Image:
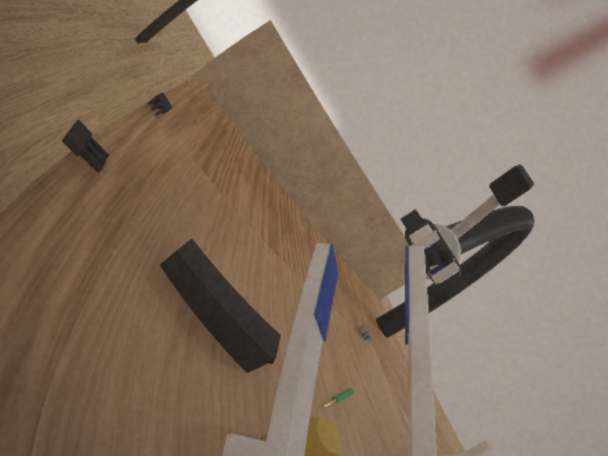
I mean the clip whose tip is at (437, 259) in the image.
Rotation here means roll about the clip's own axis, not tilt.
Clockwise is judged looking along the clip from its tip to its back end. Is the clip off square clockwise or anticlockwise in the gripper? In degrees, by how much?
Clockwise, 22°
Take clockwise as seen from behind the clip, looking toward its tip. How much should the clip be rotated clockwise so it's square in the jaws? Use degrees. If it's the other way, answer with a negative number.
22
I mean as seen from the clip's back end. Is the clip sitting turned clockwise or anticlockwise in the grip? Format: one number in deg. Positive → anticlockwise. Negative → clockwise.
22
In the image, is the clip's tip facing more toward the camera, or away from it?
Toward
